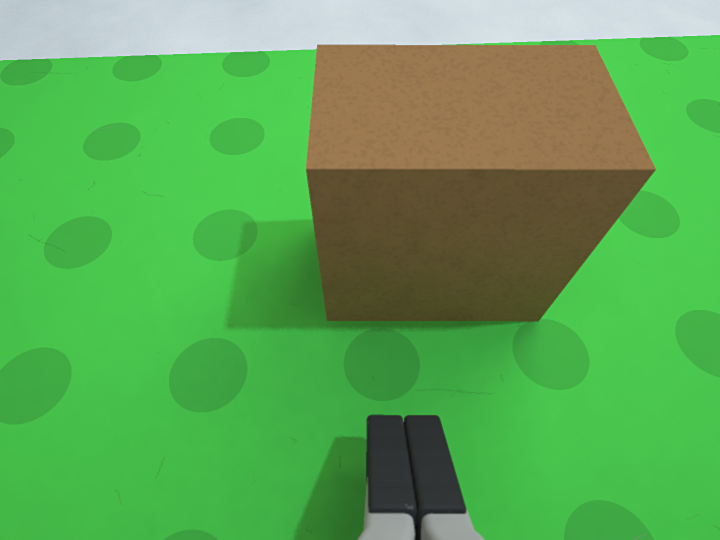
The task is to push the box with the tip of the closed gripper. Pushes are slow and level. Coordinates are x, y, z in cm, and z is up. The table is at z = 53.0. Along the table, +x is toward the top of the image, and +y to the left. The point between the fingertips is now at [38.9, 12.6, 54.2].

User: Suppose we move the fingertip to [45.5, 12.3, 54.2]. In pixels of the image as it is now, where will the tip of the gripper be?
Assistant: [399, 222]

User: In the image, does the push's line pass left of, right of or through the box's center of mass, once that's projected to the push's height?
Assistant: Left of it

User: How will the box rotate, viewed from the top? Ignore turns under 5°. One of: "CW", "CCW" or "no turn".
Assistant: CW

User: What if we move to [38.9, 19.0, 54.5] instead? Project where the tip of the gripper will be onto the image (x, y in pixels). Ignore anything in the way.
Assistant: [123, 441]

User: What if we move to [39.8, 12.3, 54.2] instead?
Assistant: [412, 406]
